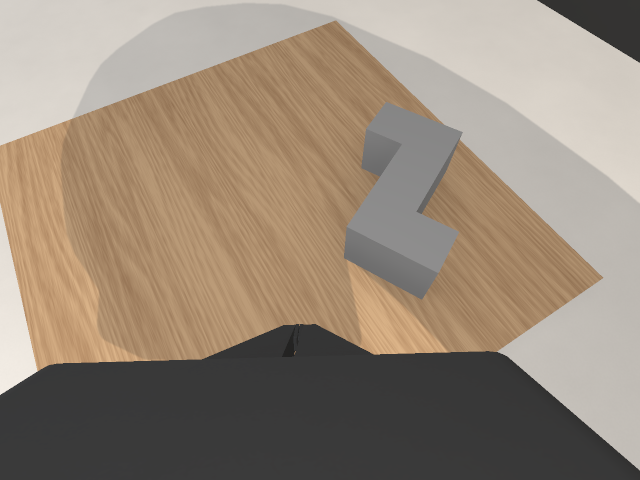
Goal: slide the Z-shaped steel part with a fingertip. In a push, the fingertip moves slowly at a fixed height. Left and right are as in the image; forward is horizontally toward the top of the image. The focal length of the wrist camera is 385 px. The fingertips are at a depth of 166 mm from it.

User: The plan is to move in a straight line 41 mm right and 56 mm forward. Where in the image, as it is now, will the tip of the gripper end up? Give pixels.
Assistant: [384, 219]

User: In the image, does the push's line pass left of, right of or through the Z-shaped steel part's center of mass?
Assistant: Through it

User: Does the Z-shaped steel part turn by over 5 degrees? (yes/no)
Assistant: no
